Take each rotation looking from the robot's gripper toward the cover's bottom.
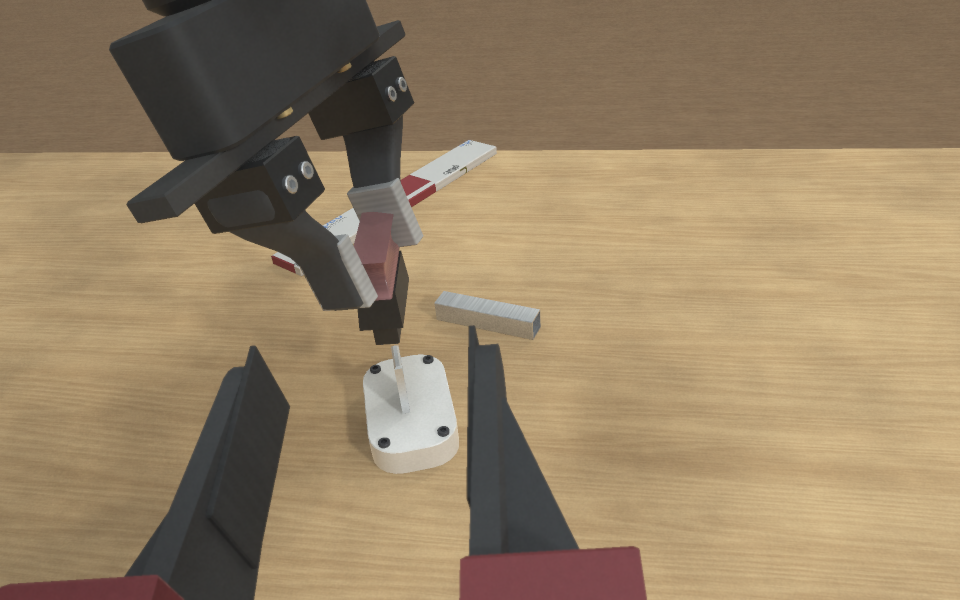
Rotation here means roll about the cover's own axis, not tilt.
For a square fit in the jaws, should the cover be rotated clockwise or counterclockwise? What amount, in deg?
Clockwise, 21 degrees
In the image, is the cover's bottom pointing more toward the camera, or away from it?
Away
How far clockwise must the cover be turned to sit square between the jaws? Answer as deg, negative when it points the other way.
21
